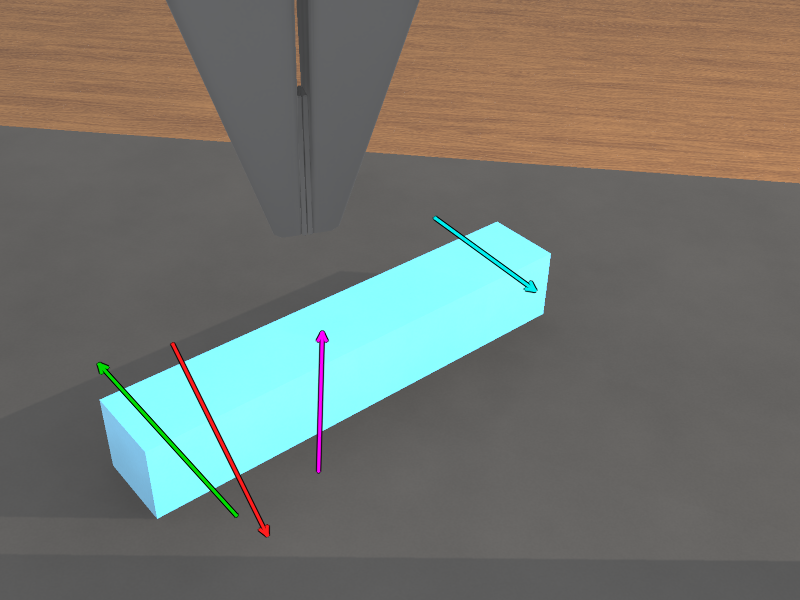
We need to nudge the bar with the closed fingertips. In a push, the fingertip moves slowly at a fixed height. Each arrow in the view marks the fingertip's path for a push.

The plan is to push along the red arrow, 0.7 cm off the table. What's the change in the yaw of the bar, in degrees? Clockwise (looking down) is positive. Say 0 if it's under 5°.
-36
